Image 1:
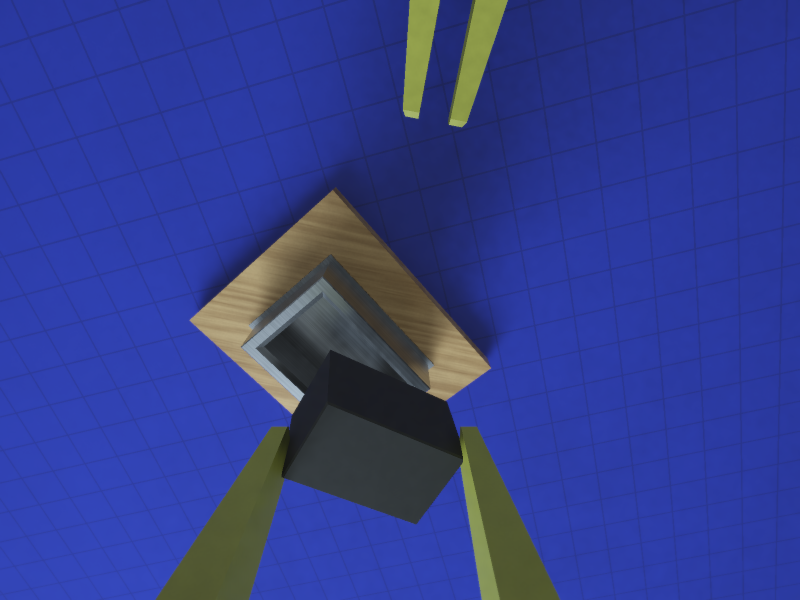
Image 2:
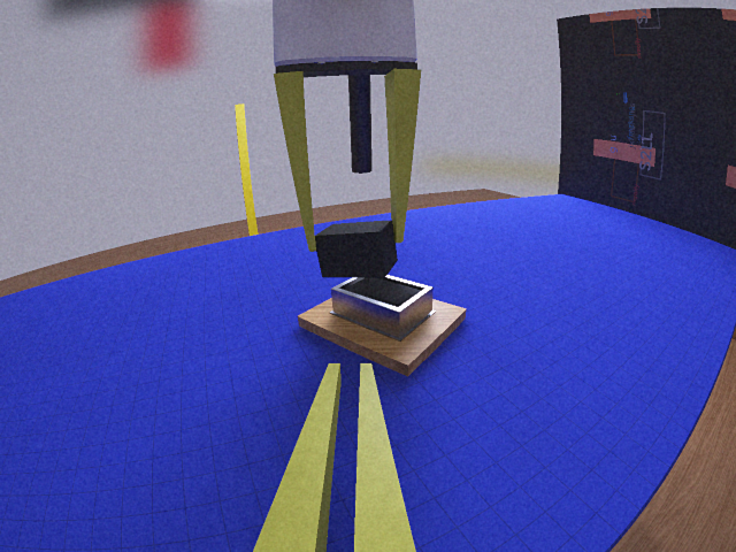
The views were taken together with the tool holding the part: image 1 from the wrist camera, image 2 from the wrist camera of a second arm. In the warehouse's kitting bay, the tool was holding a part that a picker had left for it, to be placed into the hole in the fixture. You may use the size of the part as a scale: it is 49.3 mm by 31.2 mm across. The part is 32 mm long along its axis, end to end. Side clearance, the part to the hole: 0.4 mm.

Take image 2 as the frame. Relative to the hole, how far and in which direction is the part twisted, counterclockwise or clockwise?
It's twisted 19.3° counterclockwise.
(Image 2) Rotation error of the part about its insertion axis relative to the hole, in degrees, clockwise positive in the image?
-19.3
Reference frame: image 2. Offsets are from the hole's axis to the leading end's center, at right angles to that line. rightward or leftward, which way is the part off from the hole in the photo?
leftward
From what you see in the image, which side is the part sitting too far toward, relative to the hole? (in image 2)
The left
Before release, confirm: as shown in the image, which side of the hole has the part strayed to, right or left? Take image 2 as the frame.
Left
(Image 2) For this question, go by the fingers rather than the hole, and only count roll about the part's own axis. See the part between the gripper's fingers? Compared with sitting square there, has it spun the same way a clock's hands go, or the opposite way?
It has spun the same way as a clock's hands, by 30.3°.
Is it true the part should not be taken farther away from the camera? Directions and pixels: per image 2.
Yes
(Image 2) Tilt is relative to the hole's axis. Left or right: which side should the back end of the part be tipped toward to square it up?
Right
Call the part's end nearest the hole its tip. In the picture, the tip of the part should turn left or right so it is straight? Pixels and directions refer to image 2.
left
